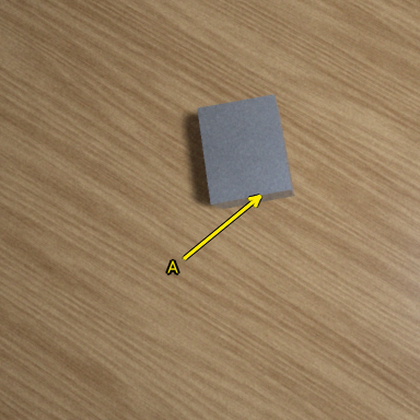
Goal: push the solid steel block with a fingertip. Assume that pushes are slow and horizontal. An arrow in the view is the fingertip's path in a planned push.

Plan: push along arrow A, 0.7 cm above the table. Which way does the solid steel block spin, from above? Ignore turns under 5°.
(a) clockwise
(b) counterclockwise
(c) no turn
b
